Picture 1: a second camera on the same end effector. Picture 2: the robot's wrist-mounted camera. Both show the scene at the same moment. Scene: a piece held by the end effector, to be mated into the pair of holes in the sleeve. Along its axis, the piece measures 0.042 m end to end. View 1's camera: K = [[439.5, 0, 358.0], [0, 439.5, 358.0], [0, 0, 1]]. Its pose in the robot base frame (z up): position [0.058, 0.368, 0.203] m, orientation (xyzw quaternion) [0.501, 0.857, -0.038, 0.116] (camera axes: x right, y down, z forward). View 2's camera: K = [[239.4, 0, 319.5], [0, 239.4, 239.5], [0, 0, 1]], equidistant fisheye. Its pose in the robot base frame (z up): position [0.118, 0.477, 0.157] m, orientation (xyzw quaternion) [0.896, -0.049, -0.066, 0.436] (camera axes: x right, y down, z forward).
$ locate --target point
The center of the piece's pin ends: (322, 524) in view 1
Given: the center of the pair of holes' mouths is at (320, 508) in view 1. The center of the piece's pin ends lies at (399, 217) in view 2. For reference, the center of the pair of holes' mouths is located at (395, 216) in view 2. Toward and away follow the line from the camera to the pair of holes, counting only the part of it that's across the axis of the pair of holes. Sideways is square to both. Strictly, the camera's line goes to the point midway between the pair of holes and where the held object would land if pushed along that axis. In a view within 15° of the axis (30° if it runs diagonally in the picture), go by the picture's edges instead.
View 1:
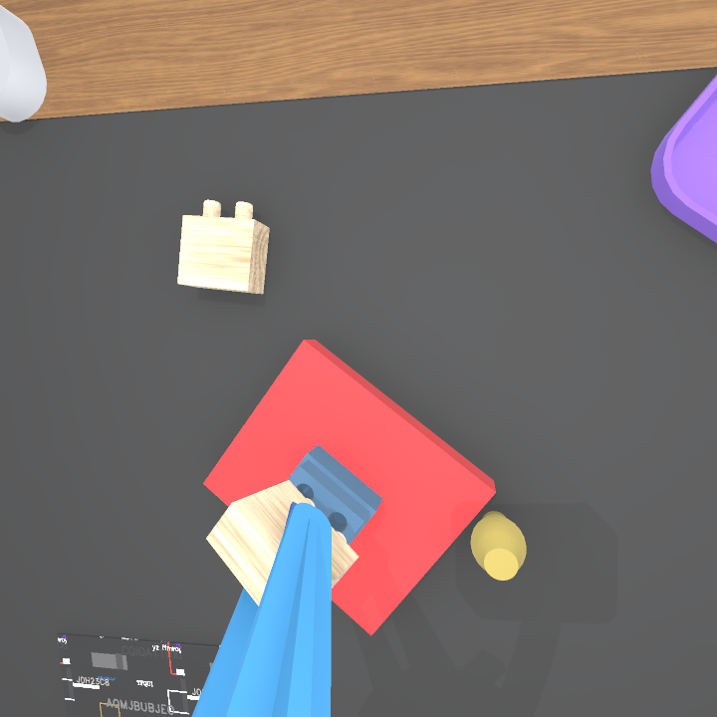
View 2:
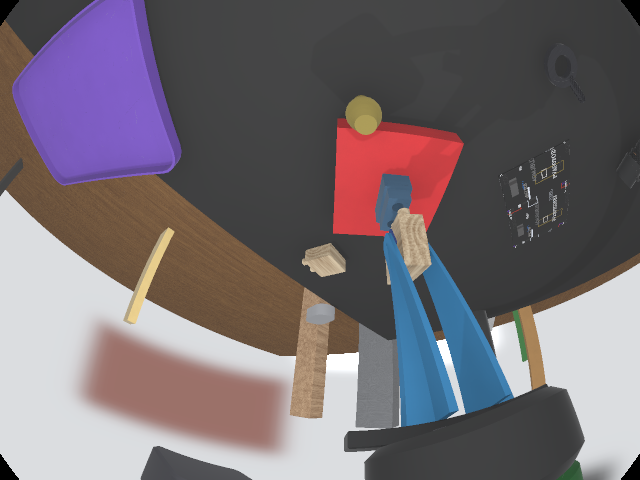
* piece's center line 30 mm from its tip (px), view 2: (405, 258)
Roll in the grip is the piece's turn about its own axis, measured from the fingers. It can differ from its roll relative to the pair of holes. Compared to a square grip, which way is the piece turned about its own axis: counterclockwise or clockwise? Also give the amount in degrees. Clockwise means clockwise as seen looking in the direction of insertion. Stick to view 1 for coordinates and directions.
0 deg
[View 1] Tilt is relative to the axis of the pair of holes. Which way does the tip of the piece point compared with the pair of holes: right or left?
Right
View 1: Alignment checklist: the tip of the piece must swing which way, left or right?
left
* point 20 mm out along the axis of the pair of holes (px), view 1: (302, 529)
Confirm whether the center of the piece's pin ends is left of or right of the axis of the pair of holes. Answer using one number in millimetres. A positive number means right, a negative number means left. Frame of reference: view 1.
3
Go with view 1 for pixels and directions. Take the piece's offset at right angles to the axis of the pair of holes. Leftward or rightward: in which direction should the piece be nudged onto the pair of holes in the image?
Leftward
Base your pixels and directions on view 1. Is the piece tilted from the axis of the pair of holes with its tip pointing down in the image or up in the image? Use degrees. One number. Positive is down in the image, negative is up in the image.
5
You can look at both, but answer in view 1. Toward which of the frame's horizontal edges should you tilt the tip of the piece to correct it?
Toward the top edge
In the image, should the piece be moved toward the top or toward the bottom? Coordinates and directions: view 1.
Top
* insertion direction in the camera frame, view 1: [0.24, -0.05, 0.97]
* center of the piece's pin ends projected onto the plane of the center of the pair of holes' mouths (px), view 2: (398, 211)
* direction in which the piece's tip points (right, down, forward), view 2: [0.03, -0.89, 0.45]
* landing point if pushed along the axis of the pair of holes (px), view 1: (326, 518)
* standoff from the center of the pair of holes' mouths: 6 mm
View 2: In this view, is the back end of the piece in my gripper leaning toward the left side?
Yes
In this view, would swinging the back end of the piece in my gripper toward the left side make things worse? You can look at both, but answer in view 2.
Yes
